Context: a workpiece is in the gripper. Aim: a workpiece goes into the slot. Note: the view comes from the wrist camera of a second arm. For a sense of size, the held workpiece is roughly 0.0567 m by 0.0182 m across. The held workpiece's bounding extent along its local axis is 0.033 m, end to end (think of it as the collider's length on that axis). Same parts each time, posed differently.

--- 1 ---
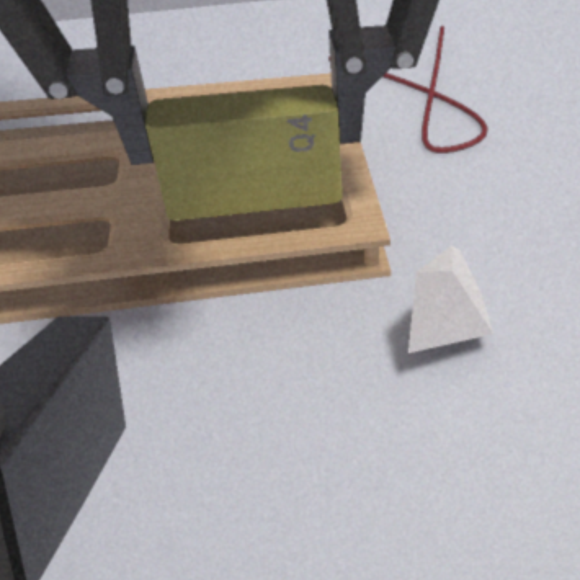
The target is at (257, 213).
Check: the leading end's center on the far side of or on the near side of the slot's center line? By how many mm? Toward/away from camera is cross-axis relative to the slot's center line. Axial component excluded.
0.0 mm
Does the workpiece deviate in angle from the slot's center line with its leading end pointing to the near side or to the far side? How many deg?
0 deg
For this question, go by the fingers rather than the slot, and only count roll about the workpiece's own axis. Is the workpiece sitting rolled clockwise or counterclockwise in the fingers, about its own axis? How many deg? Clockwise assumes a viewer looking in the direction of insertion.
0 deg
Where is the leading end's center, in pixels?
(255, 196)

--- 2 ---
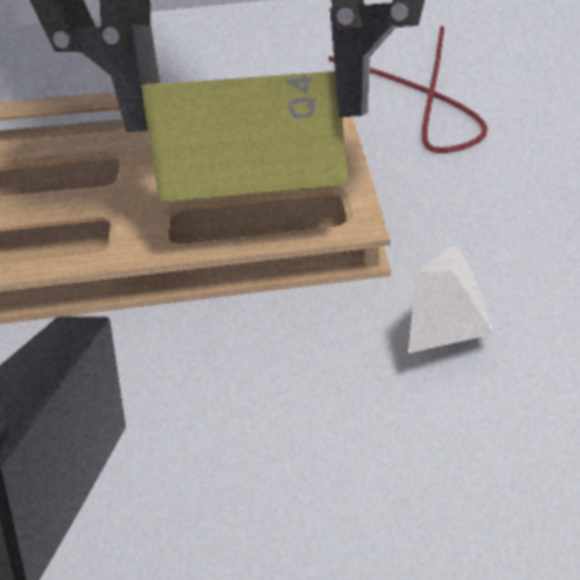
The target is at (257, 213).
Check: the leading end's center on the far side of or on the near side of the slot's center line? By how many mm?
Near side, 13.4 mm
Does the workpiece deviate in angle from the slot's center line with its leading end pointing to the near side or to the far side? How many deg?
Near side, 26 deg
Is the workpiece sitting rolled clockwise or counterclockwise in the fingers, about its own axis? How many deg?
Counterclockwise, 14 deg
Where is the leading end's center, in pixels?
(255, 189)

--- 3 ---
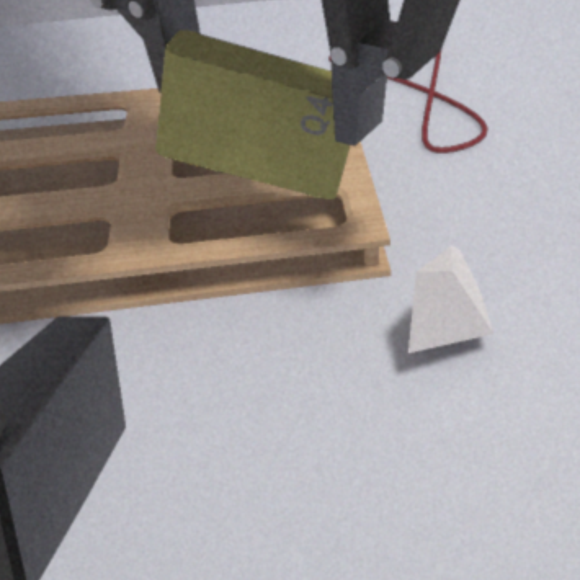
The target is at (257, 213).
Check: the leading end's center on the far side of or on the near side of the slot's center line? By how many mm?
Near side, 4.4 mm
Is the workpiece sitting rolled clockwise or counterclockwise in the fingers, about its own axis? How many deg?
Counterclockwise, 26 deg
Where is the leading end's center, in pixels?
(250, 164)

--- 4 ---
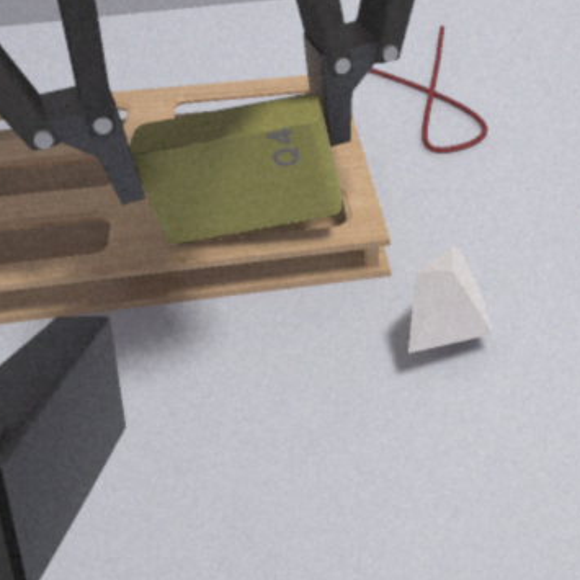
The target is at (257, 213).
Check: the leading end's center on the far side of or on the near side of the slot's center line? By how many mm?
Near side, 9.4 mm
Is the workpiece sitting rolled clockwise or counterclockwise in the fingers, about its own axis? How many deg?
Clockwise, 20 deg
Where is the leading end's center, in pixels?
(254, 213)

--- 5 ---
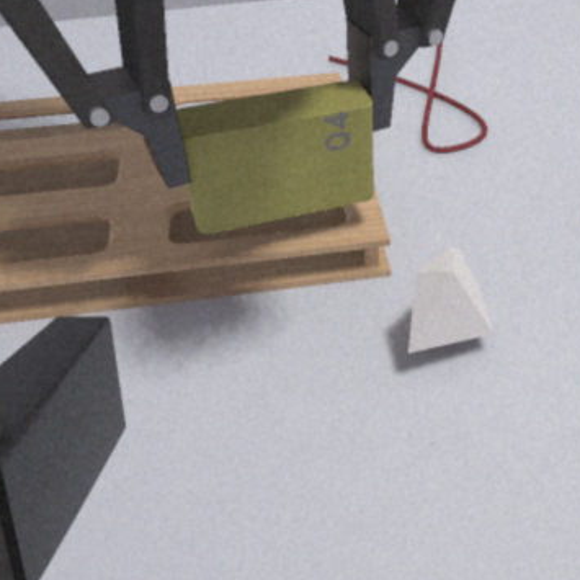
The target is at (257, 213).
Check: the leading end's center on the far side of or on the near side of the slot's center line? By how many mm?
Near side, 10.6 mm
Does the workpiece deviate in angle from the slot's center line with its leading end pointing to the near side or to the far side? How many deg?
0 deg
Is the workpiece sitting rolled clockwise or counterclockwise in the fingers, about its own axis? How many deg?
Clockwise, 9 deg
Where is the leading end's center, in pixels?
(283, 201)

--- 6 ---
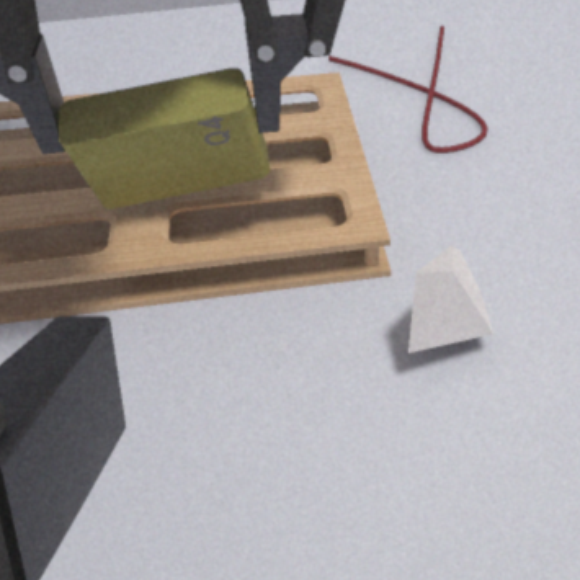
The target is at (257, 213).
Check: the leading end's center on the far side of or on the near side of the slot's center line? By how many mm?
Far side, 14.8 mm
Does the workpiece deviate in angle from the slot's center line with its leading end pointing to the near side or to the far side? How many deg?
Far side, 19 deg
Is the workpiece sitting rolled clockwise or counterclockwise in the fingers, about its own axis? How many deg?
Counterclockwise, 1 deg
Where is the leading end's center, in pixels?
(185, 172)

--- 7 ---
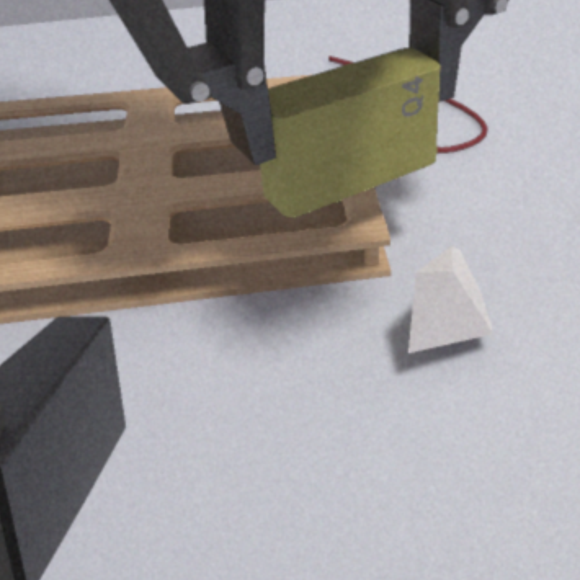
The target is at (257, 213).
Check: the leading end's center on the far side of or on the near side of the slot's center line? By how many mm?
Near side, 8.1 mm
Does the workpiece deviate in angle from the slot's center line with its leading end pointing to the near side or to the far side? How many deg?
0 deg
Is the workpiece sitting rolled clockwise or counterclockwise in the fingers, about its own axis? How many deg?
0 deg
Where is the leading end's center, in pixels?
(352, 176)

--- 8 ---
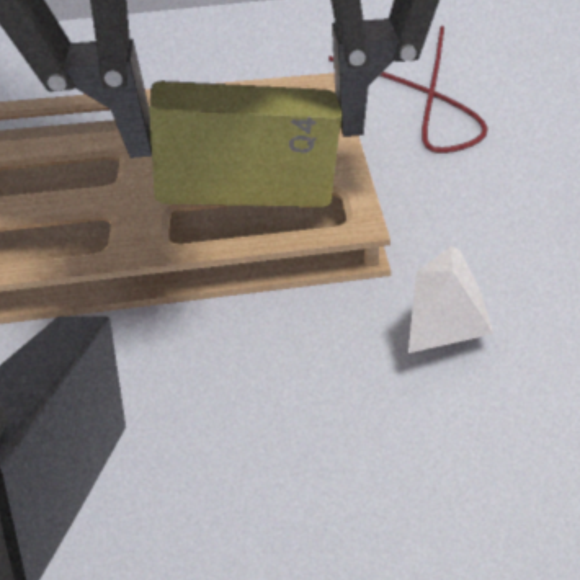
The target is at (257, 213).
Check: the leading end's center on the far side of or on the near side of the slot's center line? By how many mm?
Far side, 2.7 mm
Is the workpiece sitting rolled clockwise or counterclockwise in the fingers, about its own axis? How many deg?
0 deg
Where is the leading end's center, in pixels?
(244, 189)
